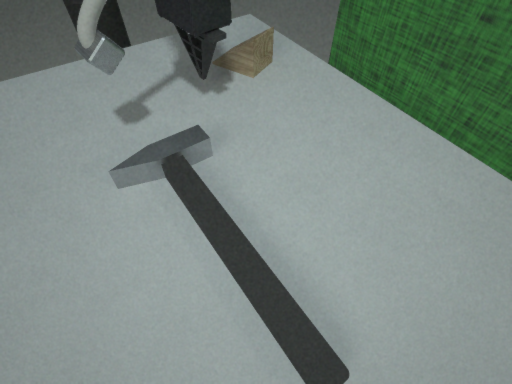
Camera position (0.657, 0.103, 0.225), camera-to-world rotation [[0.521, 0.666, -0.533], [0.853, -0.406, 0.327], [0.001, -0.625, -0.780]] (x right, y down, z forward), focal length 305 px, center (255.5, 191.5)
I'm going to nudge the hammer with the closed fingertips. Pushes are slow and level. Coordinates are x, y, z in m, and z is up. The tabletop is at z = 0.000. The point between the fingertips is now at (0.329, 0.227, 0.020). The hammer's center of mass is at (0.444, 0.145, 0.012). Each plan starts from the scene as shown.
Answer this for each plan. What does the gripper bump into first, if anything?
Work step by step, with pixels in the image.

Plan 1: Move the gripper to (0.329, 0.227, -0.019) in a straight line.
Path of the gripper's tip: (202, 78) to (206, 105)
Height above the table: 0.020 m to -0.019 m
After 0.020 m, a finger hits the table at (201, 91).
Answer: The table

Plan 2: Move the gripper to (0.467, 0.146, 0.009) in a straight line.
Path of the gripper's tip: (202, 78) to (189, 182)
Height above the table: 0.020 m to 0.009 m
After 0.088 m, a finger hits the hammer at (196, 125).
Answer: The hammer

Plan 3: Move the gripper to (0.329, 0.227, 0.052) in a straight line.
Path of the gripper's tip: (202, 78) to (199, 52)
Height above the table: 0.020 m to 0.052 m
Nothing is in the way.
Answer: Nothing

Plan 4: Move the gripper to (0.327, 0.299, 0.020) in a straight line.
Path of the gripper's tip: (202, 78) to (252, 61)
Height above the table: 0.020 m to 0.020 m
After 0.060 m, a finger hits the wooden wedge at (241, 47).
Answer: The wooden wedge
